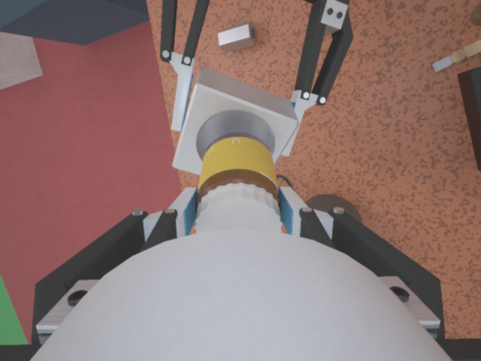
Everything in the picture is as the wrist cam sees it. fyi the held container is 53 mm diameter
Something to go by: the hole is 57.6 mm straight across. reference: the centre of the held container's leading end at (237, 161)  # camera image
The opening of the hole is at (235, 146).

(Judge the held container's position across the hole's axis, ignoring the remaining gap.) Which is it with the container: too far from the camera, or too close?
Too far from the camera, 7.5 mm.

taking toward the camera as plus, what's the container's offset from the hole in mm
-7.5 mm

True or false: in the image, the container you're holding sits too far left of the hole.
False

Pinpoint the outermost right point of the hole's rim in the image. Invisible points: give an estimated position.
(272, 146)

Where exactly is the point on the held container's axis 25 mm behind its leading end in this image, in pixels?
(238, 182)

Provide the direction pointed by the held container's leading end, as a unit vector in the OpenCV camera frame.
[-0.01, -0.65, 0.76]

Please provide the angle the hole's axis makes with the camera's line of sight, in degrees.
32.9

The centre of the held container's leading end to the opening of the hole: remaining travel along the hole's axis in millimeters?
9.2 mm

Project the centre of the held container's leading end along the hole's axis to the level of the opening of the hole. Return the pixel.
(237, 154)

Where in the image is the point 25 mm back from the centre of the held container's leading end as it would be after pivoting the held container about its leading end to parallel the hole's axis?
(238, 182)
